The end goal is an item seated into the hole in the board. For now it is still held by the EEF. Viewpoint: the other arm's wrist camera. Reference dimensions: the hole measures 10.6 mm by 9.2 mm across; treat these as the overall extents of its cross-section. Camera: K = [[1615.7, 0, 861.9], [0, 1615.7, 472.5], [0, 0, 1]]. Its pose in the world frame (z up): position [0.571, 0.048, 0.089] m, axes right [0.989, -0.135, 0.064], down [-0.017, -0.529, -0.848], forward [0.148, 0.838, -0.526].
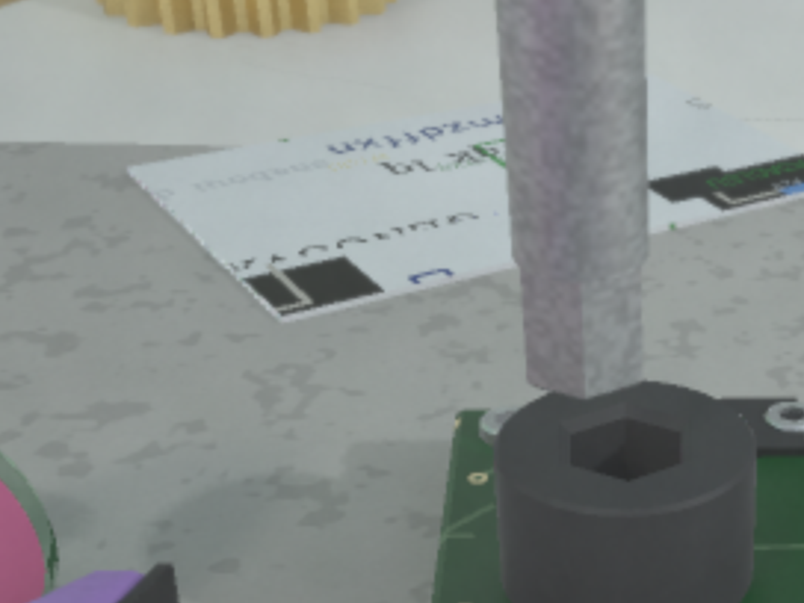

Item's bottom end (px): (585, 372)
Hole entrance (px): (626, 440)
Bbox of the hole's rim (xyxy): [569, 410, 683, 472]
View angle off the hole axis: 59°
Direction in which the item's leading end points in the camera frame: [-0.06, 0.84, 0.54]
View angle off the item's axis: 61°
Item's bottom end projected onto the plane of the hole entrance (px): (588, 478)
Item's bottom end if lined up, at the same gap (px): (624, 337)

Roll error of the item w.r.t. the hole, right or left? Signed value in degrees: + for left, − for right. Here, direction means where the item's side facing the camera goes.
0

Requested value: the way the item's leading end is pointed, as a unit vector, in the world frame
[0.01, 0.01, -1.00]

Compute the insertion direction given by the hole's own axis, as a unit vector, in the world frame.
[0.00, 0.00, -1.00]

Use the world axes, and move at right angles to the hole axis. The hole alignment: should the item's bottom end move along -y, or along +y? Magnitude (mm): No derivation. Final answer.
+y, 5.8 mm

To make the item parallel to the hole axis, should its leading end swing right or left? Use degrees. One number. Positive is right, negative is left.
-1

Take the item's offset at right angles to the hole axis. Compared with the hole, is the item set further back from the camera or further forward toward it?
Further forward

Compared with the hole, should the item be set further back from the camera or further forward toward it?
Further back
